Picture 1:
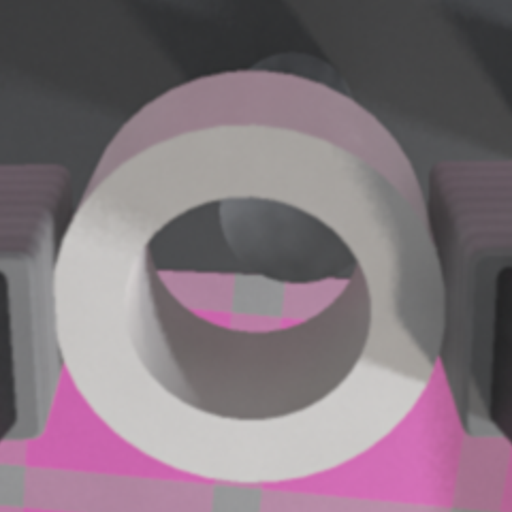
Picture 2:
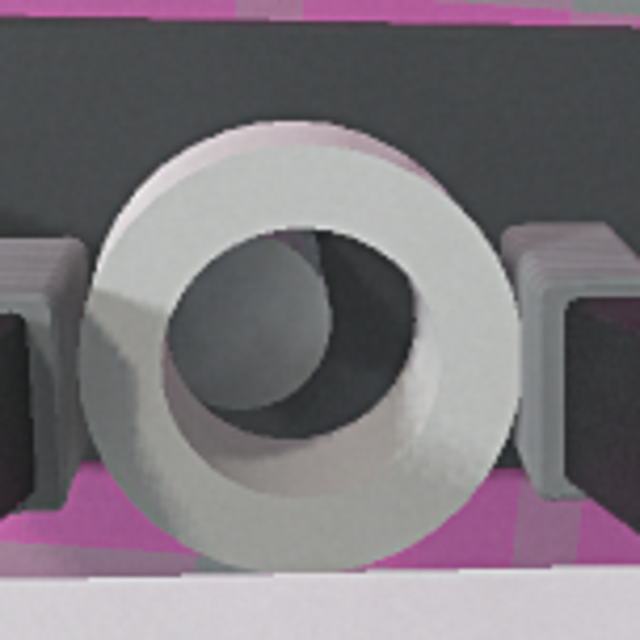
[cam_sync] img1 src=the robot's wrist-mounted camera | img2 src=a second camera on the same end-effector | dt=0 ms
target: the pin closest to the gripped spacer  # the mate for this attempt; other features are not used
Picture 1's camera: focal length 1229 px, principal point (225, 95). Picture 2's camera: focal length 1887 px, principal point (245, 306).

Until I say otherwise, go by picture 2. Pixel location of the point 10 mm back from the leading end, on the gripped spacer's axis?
(296, 344)
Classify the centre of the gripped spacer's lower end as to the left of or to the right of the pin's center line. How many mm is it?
5 mm right
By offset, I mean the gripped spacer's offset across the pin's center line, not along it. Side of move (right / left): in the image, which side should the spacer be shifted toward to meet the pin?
Left
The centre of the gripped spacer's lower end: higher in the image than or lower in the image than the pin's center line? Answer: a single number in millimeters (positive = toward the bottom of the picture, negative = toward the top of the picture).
-1
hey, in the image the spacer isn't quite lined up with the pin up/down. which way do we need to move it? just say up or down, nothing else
down
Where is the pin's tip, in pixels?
(238, 321)
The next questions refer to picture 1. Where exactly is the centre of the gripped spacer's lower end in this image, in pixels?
(254, 234)
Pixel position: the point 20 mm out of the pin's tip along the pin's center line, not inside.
(303, 294)
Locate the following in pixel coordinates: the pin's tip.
(298, 212)
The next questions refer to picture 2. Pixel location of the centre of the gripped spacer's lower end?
(290, 319)
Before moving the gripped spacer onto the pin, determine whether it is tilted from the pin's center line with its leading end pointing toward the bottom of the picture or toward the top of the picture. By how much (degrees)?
1 degree down
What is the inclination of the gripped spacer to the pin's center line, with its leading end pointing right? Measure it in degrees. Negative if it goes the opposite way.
-1
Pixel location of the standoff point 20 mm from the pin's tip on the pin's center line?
(238, 377)
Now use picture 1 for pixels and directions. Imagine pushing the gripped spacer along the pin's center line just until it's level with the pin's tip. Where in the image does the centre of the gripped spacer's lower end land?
(254, 220)
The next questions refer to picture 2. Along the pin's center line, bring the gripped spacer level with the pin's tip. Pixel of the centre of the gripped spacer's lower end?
(289, 309)
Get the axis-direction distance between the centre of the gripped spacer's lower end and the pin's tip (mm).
4
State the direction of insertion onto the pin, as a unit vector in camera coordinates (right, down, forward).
[0.00, -0.22, 0.98]
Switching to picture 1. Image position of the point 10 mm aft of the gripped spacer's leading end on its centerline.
(250, 276)
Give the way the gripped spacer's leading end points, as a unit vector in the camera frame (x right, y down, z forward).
[0.06, -0.29, 0.95]
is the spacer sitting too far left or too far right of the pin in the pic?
too far left
